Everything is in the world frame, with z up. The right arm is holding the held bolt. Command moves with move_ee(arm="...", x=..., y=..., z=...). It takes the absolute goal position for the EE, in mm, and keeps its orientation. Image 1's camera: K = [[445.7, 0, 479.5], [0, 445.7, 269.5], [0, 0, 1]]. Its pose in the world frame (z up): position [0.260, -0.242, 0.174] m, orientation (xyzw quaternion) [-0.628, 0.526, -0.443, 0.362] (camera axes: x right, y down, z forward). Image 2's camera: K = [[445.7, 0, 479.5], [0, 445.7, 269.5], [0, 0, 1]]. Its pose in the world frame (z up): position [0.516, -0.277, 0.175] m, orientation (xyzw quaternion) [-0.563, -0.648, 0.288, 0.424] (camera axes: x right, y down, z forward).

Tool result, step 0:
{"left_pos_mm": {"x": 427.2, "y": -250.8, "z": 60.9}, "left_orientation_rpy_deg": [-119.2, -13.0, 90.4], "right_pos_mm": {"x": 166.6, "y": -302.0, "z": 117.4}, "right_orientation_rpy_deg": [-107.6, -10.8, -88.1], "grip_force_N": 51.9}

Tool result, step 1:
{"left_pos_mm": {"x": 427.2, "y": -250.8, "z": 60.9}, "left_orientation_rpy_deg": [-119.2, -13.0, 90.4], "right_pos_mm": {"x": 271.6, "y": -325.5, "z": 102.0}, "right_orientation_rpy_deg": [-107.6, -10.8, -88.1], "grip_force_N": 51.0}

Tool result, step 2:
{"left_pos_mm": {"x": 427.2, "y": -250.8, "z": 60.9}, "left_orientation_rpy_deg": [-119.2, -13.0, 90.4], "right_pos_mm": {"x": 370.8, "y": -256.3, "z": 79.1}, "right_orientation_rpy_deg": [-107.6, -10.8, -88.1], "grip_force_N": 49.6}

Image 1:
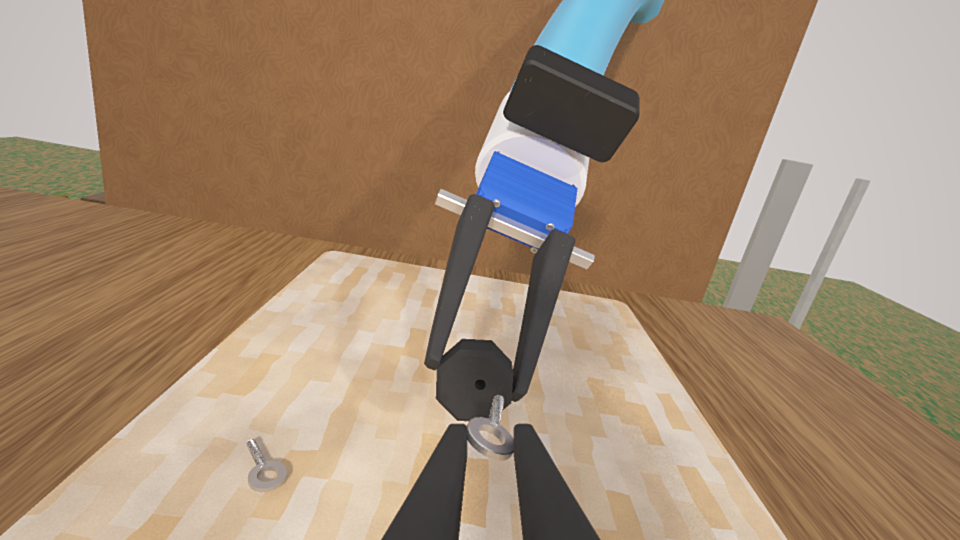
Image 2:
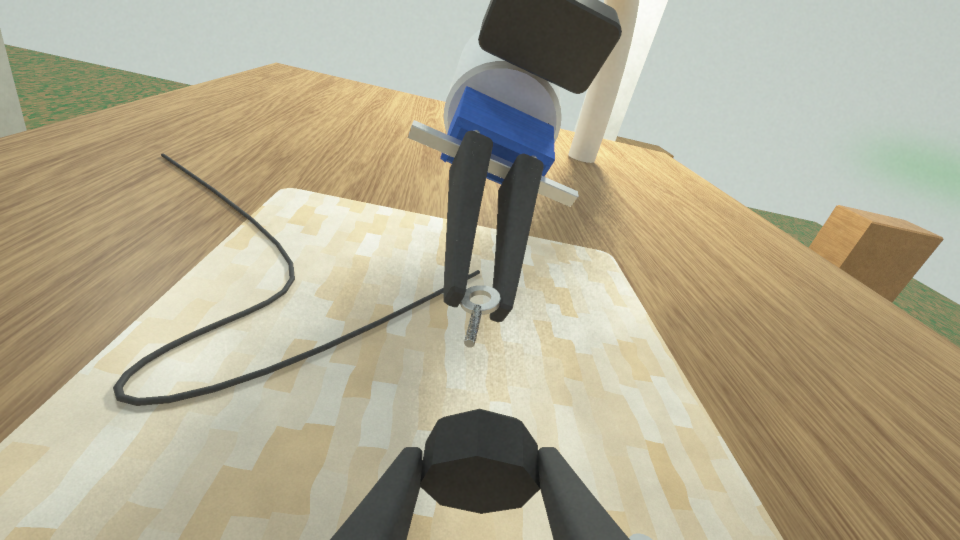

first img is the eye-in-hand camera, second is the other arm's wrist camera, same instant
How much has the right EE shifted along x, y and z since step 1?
{"x": 99.2, "y": 69.2, "z": -22.9}
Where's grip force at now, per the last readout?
49.6 N
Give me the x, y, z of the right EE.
{"x": 370.8, "y": -256.3, "z": 79.1}
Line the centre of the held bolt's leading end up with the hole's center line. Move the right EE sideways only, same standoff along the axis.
move_ee(arm="right", x=369.4, y=-250.6, z=71.0)
